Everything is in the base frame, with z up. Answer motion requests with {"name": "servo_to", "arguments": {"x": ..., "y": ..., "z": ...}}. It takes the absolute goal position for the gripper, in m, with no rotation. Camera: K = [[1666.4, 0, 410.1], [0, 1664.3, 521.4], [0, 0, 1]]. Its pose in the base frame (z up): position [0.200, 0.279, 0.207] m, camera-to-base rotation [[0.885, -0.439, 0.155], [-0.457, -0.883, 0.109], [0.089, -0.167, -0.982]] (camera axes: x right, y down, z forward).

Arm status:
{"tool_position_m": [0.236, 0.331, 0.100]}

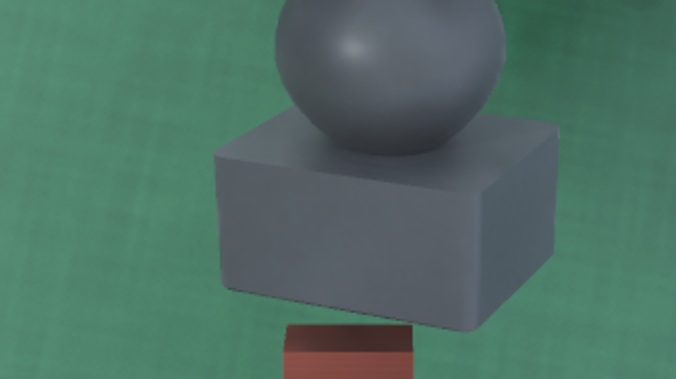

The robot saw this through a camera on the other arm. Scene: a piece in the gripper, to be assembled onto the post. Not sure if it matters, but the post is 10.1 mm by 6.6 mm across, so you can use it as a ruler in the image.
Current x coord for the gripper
0.236 m
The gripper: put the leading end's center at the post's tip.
{"name": "servo_to", "arguments": {"x": 0.231, "y": 0.328, "z": 0.099}}
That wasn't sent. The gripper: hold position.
{"name": "servo_to", "arguments": {"x": 0.236, "y": 0.331, "z": 0.100}}
